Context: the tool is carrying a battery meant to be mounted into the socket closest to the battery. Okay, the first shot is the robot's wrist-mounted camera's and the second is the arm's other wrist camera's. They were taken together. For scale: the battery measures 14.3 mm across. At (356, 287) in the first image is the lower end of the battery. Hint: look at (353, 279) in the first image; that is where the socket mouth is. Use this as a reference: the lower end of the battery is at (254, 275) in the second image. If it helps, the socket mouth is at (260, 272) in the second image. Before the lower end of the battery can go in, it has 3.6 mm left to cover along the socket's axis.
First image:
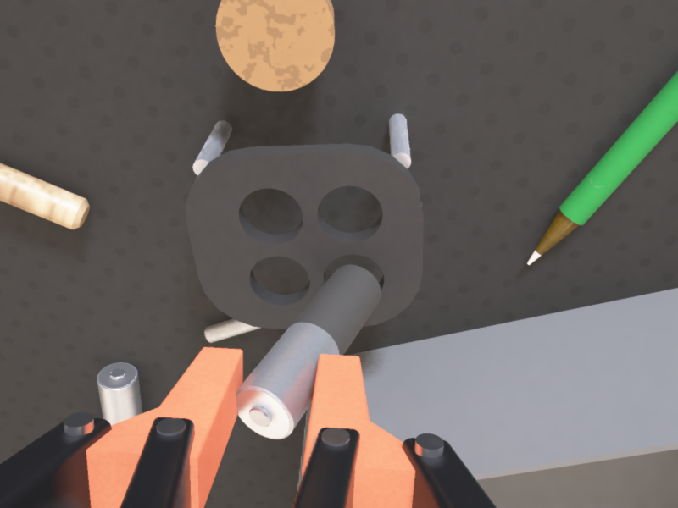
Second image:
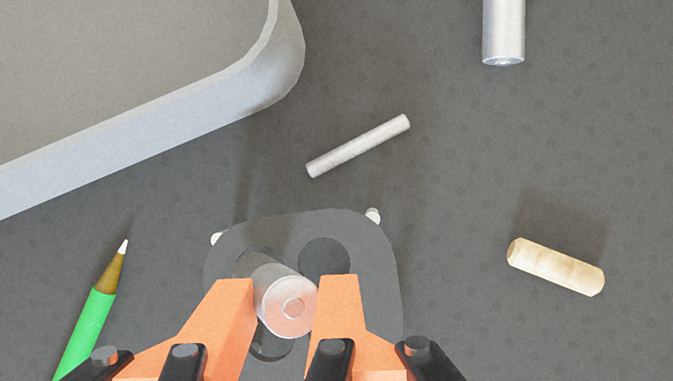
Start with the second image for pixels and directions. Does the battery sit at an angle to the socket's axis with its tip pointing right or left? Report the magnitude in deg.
21.7 deg left

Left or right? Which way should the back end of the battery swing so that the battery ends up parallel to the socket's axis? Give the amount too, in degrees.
21.7 deg left

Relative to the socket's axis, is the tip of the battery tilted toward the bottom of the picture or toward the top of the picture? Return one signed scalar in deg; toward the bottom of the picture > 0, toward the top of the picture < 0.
0.7

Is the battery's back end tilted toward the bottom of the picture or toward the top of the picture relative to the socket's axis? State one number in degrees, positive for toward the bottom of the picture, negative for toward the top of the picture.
-0.7

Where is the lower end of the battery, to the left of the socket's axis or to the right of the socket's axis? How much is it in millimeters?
0.9 mm left

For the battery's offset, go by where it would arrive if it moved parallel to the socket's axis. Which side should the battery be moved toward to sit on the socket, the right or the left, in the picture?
right

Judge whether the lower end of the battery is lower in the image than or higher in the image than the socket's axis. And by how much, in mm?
0.4 mm lower
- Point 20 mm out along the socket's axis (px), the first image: (351, 327)
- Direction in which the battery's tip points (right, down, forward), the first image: [0.41, -0.49, 0.77]
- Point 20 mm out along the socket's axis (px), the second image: (245, 283)
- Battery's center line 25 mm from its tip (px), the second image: (270, 288)
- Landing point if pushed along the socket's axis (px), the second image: (257, 273)
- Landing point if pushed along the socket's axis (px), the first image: (357, 279)

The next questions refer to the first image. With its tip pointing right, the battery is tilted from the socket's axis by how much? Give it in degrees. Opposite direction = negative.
21.7
